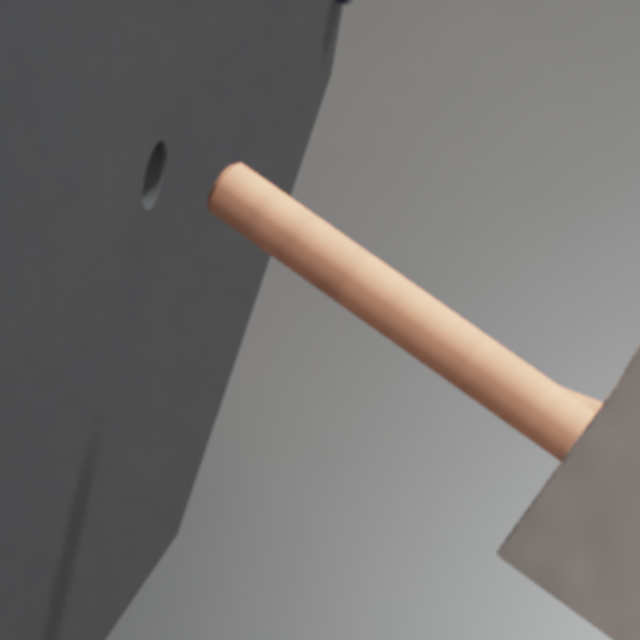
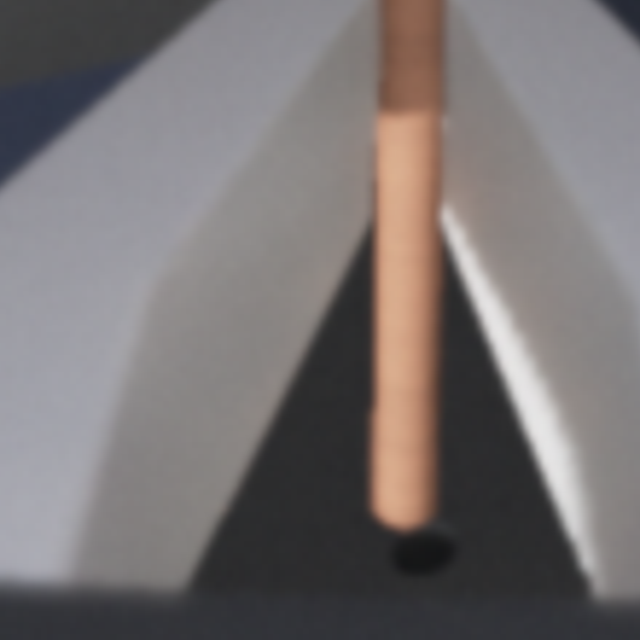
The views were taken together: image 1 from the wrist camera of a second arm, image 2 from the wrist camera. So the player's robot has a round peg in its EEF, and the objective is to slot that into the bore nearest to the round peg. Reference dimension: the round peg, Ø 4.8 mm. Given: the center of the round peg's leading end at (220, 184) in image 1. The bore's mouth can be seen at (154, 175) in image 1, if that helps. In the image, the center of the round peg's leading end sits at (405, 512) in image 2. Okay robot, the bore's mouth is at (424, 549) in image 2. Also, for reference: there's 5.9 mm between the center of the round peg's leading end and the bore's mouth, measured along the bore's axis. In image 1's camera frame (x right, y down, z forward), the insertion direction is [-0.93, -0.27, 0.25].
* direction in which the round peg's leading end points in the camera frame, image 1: [-0.78, -0.60, 0.19]
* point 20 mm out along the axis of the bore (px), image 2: (356, 396)
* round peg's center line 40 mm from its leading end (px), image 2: (412, 67)
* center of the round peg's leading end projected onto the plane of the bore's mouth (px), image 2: (424, 554)
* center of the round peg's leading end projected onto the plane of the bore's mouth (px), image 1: (154, 169)
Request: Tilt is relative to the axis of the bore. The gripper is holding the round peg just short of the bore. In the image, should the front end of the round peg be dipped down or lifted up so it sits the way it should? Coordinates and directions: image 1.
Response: down
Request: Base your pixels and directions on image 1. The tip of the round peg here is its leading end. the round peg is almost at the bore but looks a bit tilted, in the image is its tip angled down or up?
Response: its tip is angled up.
